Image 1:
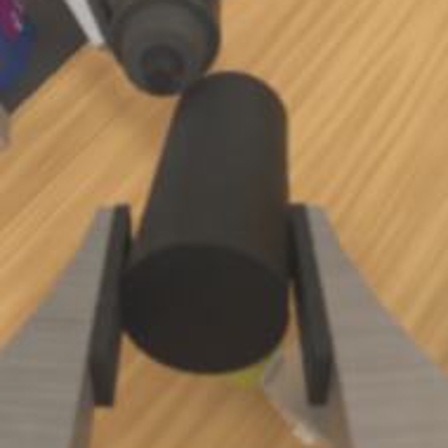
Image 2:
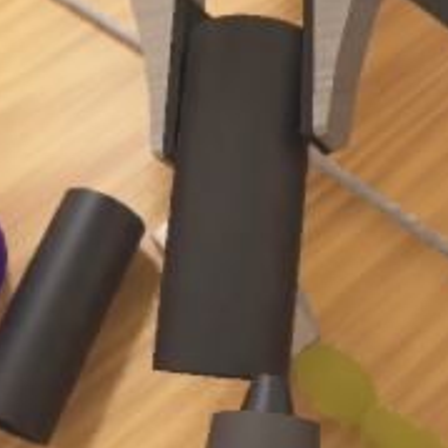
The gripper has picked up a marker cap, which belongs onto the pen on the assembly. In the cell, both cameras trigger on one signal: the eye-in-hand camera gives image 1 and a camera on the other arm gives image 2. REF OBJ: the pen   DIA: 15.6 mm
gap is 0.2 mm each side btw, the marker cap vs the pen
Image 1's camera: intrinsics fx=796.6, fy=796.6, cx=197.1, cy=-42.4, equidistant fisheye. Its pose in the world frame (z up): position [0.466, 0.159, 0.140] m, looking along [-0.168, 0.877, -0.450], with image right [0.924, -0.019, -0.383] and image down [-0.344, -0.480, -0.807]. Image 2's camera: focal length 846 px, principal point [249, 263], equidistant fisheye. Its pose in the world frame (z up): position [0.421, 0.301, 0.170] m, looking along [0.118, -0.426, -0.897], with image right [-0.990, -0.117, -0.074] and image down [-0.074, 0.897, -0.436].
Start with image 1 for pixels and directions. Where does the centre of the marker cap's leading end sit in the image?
[230, 123]
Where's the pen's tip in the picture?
[159, 80]
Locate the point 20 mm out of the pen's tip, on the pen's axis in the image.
[150, 149]
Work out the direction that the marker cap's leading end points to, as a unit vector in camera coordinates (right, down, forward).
[0.10, -0.23, 0.97]
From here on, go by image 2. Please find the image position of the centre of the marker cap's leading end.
[220, 377]
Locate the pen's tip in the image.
[270, 378]
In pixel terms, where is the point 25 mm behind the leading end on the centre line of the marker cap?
[236, 209]
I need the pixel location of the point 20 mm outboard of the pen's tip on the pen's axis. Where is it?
[285, 235]
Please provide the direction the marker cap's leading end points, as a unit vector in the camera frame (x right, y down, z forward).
[-0.10, 0.98, -0.15]
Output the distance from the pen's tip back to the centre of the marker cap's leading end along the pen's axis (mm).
2
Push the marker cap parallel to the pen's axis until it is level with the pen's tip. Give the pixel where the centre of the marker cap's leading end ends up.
[218, 389]
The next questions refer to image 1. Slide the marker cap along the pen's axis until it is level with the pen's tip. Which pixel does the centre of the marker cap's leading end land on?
[230, 117]
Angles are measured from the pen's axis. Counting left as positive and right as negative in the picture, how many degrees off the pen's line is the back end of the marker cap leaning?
5°
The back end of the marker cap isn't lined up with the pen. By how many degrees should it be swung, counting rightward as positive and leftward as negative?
+5°
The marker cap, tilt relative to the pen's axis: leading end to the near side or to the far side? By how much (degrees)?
9° to the far side
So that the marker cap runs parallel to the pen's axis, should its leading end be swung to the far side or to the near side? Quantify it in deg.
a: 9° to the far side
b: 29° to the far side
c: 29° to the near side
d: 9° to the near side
d
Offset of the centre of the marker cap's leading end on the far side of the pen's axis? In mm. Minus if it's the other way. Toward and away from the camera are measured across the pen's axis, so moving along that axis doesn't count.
+7
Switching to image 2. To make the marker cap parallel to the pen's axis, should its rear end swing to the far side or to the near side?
far side
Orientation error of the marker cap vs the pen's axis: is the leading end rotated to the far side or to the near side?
far side
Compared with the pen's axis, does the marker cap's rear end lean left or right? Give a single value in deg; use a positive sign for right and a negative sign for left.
-1
